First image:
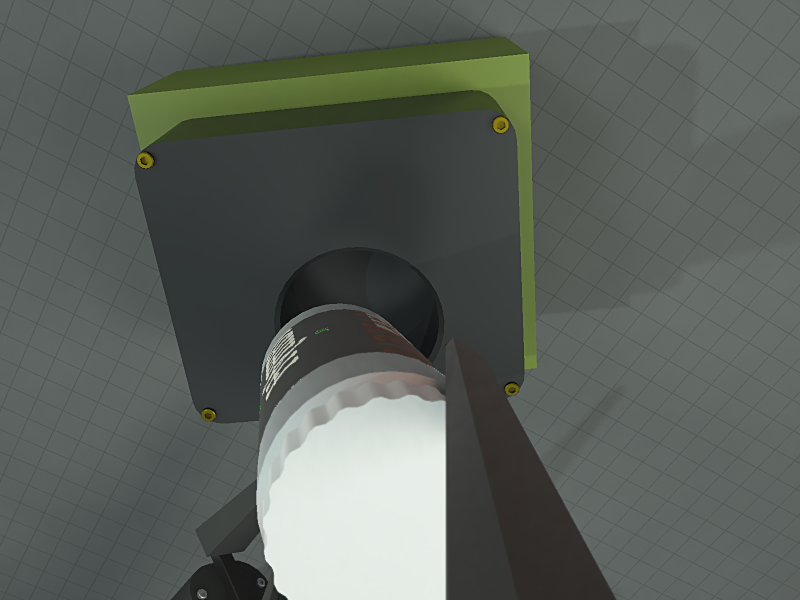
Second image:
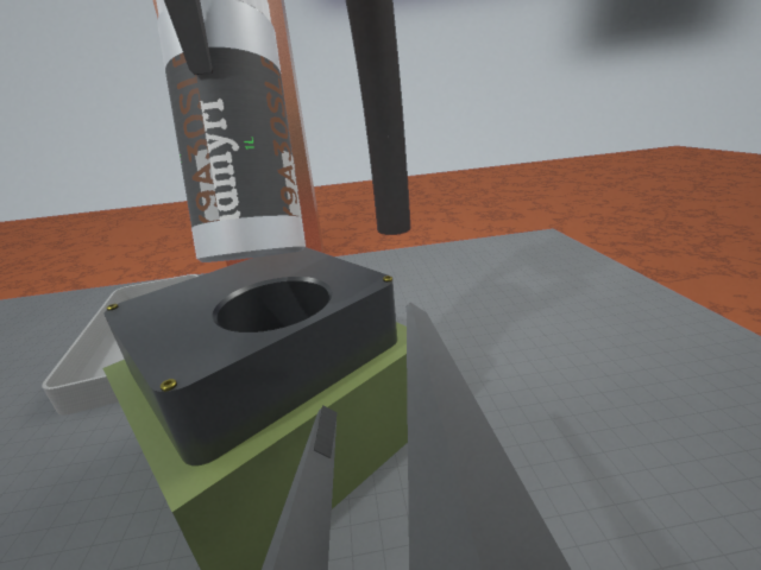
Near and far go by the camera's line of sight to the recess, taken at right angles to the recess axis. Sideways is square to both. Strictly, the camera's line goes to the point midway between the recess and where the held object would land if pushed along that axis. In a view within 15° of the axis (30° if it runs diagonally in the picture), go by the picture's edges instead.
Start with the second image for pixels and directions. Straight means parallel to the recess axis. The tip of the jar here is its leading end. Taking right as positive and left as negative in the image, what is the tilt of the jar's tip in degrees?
-5°

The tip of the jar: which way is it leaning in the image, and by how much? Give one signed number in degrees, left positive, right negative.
5°

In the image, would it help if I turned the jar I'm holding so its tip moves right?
Yes

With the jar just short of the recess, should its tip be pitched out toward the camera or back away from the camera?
Back away from the camera

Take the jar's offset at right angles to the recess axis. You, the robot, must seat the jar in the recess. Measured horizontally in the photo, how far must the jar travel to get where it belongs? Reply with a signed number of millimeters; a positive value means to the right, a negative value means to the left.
+4.6 mm

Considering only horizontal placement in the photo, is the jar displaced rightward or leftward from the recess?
It's displaced leftward.

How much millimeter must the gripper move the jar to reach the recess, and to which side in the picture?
4.6 mm to the right

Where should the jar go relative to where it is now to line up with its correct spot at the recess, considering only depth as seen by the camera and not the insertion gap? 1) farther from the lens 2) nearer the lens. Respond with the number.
1
